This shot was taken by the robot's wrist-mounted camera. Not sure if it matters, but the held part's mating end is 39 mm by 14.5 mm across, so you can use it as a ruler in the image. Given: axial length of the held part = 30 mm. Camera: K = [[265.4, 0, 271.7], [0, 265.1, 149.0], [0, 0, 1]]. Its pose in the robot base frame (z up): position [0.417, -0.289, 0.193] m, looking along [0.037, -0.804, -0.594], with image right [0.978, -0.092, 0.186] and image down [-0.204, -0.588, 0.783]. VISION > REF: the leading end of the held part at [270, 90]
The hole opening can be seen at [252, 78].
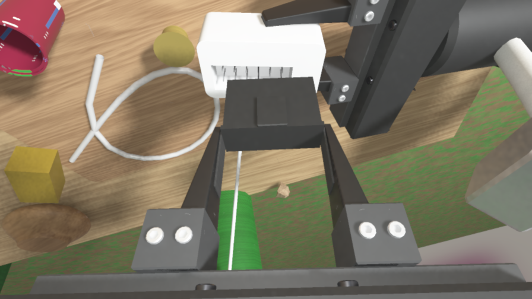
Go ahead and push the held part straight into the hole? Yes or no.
No. Roll the held part 3° clockwise, as seen from its back end. Shift the held part 9 mm to the left and 2 mm further from the camera. Then guide it straight in.
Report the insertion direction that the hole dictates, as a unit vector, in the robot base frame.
[0.17, 0.00, -0.99]
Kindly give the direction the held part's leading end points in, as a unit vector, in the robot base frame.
[0.15, 0.00, -0.99]
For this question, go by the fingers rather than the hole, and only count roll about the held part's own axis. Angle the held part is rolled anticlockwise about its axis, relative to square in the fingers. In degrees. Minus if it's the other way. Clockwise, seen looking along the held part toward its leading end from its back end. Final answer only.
0
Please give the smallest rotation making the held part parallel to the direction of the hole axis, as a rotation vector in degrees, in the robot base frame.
[0, -1, 0]
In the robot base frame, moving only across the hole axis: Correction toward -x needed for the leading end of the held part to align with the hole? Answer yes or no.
Yes
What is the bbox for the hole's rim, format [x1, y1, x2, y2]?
[210, 65, 292, 91]
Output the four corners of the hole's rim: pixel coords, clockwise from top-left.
[210, 65], [292, 67], [290, 91], [214, 89]
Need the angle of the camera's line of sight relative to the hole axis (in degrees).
39
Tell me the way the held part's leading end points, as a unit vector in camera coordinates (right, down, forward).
[-0.04, -0.80, 0.59]
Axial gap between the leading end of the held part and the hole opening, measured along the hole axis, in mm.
11 mm
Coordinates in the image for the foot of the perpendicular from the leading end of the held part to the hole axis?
[251, 92]
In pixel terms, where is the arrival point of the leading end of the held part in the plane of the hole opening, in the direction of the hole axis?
[270, 76]
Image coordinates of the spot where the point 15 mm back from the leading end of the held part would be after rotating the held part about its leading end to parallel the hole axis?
[270, 112]
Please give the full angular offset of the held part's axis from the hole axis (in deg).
1
